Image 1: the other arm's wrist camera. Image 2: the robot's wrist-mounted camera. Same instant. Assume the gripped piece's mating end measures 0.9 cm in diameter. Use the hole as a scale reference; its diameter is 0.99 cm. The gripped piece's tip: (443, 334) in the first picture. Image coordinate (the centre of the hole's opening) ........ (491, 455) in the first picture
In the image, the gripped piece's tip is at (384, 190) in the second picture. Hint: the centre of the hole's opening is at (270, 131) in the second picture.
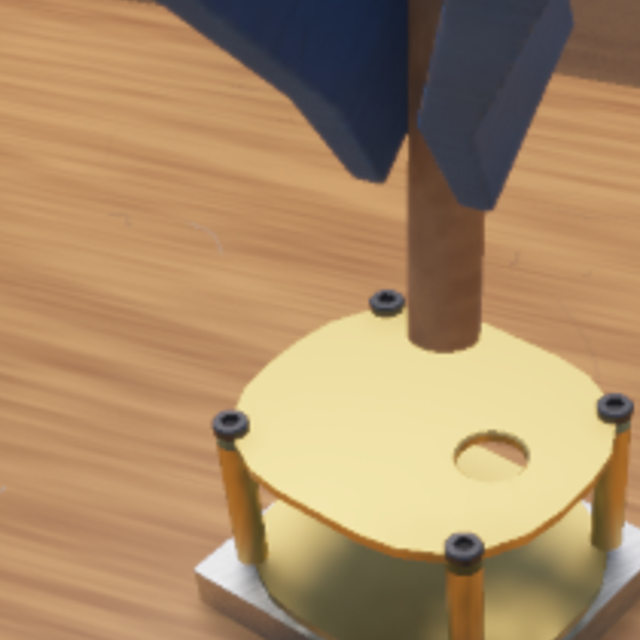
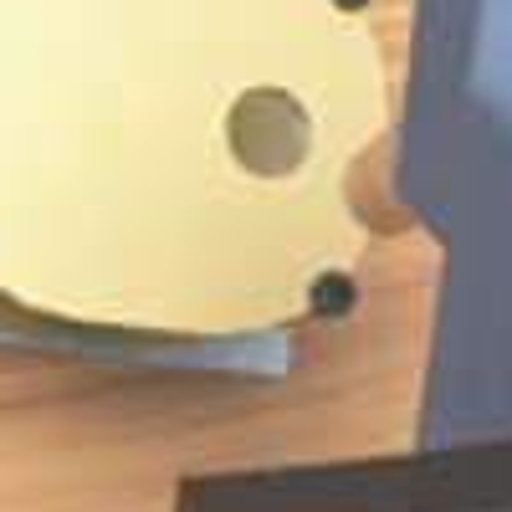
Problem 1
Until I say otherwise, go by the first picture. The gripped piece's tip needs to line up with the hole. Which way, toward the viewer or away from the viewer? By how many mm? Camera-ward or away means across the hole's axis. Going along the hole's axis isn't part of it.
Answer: Away, 9.3 mm

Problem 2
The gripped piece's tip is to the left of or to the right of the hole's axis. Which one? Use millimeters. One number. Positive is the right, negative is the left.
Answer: -5.8

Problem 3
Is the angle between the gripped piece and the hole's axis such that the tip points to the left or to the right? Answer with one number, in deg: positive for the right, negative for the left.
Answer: -3.0

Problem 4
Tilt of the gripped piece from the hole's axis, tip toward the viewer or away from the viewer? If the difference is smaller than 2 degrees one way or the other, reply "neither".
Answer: Toward

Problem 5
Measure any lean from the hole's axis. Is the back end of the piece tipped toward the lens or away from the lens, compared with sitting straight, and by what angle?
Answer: Away from the lens, 8.5°
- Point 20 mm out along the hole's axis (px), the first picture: (490, 338)
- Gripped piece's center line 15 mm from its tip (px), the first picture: (446, 218)
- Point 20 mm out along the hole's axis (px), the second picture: (344, 93)
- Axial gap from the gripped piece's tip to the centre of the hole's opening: 27.9 mm
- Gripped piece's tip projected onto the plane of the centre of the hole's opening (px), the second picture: (274, 231)
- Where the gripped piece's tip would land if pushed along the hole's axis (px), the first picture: (450, 503)

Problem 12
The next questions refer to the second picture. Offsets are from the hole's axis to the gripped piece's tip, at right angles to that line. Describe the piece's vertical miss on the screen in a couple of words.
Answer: Too far down

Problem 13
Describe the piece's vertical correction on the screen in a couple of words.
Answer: Move it up
